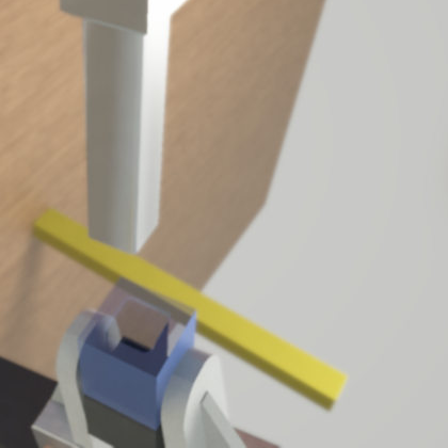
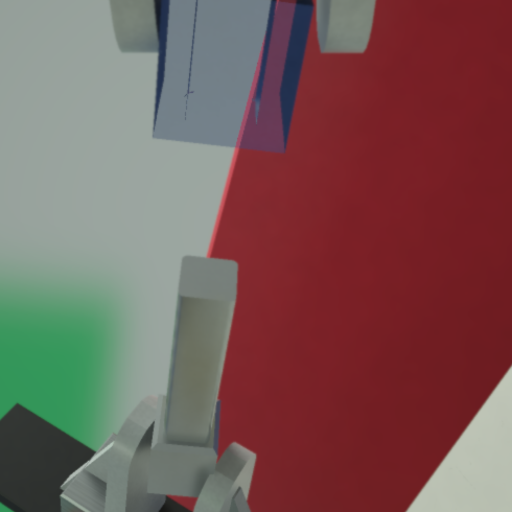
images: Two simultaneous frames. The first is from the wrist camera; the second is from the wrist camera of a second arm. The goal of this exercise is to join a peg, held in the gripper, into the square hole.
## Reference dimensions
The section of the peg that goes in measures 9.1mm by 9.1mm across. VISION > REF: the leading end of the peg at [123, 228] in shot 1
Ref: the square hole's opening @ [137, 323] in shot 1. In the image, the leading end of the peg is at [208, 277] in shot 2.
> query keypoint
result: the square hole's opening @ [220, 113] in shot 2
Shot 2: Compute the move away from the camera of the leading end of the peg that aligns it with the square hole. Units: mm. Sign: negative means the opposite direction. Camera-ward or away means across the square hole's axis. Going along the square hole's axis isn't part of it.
2

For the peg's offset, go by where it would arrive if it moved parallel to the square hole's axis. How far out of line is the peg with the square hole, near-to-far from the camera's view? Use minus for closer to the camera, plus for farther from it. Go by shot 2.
-2 mm

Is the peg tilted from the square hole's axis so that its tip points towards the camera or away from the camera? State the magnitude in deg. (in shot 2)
4° towards

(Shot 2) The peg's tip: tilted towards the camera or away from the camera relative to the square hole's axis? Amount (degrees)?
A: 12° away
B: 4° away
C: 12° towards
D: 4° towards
D

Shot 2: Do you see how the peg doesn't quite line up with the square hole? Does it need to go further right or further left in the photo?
It needs to go further left.

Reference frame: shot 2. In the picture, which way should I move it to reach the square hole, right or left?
left

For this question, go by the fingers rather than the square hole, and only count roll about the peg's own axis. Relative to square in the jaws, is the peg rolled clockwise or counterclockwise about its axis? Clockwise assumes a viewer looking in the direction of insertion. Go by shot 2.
Clockwise

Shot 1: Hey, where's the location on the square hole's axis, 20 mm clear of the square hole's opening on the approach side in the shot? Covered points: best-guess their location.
[136, 256]

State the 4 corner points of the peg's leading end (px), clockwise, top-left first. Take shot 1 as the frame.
[112, 203], [159, 221], [134, 256], [85, 236]

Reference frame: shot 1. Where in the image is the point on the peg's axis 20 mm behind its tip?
[124, 132]

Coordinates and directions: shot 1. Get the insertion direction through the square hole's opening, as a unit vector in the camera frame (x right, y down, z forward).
[0.03, 0.75, 0.66]

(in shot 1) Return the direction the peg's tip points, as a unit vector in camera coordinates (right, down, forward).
[-0.01, 0.79, 0.61]

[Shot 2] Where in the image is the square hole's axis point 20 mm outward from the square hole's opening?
[205, 228]

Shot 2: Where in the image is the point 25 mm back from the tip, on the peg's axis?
[194, 373]

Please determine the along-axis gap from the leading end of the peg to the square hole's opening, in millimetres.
28

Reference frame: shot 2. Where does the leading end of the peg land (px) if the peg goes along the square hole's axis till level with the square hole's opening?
[230, 121]

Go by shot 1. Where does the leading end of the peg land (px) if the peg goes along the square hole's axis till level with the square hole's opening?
[126, 328]

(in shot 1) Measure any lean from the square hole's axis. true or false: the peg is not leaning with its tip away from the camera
true

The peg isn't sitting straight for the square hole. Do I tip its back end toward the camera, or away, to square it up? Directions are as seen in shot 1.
Toward
